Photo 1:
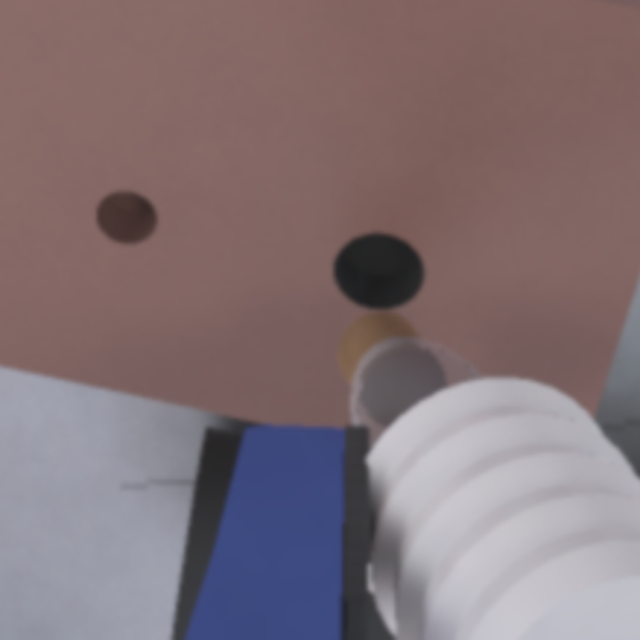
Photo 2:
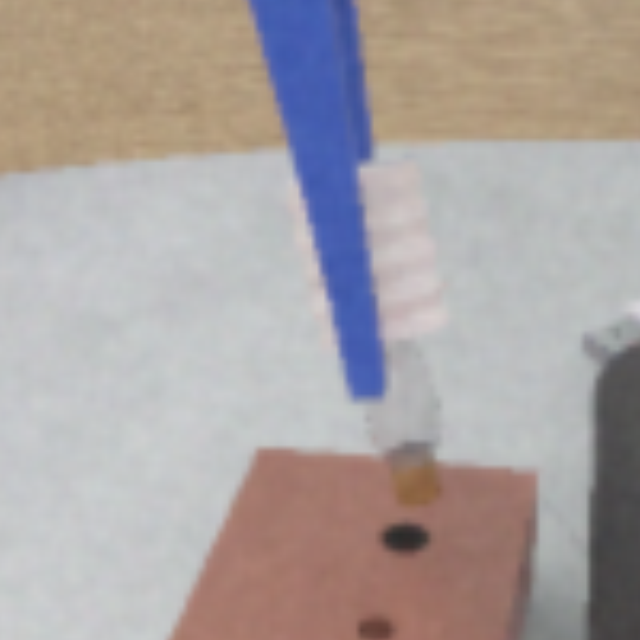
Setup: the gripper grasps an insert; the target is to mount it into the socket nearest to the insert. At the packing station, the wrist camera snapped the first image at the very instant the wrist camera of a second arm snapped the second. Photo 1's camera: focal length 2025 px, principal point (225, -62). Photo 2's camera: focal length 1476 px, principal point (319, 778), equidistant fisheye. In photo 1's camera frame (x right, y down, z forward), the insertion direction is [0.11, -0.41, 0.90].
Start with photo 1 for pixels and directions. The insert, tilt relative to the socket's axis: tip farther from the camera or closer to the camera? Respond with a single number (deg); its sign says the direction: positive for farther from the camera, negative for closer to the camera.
11
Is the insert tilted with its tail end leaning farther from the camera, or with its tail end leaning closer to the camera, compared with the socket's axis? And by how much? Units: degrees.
Closer, 11°
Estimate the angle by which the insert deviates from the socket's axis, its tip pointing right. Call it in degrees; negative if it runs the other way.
-18
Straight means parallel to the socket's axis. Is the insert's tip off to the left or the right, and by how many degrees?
The left, 18°
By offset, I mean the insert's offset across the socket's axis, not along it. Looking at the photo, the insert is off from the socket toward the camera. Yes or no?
No
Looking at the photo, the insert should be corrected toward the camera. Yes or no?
Yes
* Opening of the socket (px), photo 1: (378, 271)
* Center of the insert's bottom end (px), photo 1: (373, 343)
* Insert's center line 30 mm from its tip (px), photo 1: (510, 547)
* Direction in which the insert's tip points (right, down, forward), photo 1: [-0.22, -0.24, 0.95]
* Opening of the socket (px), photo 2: (405, 537)
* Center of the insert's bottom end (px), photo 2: (419, 501)
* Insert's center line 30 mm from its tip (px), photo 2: (376, 295)
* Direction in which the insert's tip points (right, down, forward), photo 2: [0.21, 0.87, 0.45]
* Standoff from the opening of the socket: 6.5 mm
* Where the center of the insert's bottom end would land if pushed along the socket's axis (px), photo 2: (420, 537)
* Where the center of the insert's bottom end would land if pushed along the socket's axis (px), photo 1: (377, 294)
